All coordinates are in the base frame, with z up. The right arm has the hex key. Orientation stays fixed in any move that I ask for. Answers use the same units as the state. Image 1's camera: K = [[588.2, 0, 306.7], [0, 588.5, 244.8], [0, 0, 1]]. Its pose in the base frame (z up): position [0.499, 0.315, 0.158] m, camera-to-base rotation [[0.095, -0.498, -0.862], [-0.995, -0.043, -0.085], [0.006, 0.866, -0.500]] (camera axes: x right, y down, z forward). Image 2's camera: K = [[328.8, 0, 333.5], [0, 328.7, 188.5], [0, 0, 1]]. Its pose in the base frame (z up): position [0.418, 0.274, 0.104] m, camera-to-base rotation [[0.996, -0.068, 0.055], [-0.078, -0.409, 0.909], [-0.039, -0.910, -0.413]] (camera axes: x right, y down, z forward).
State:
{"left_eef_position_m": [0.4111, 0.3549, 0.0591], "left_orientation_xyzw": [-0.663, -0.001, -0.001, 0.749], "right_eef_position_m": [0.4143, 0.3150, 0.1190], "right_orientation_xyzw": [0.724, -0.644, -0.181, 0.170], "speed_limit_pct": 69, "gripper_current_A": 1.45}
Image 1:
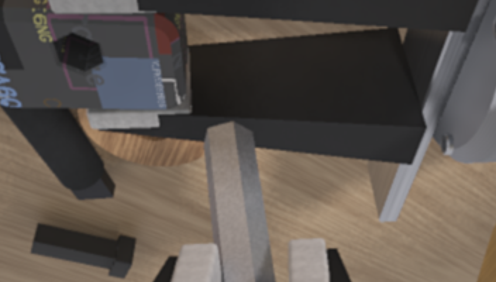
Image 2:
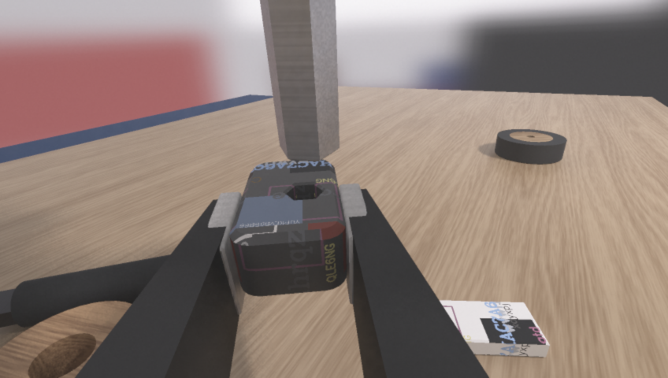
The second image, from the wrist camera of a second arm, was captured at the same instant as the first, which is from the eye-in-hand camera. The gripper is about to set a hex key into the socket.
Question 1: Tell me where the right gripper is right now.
[0.4143, 0.3150, 0.1190]
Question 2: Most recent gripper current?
1.45 A
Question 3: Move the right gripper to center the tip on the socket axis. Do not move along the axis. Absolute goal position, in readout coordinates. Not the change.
[0.4118, 0.3435, 0.1208]
